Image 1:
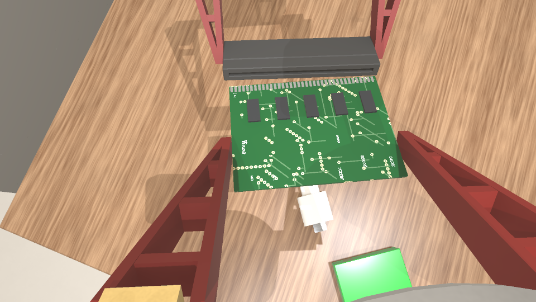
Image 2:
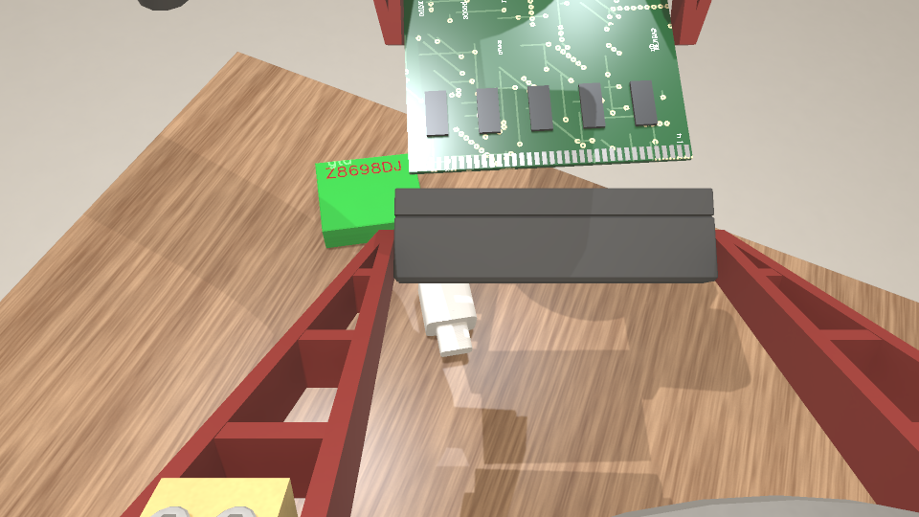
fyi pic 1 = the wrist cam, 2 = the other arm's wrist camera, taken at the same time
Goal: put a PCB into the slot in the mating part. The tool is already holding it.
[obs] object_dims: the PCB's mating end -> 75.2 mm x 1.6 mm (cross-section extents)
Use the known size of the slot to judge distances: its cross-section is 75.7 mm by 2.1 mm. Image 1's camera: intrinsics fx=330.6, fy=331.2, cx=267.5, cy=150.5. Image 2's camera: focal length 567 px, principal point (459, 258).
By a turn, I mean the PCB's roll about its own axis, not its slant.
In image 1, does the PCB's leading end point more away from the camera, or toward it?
Away
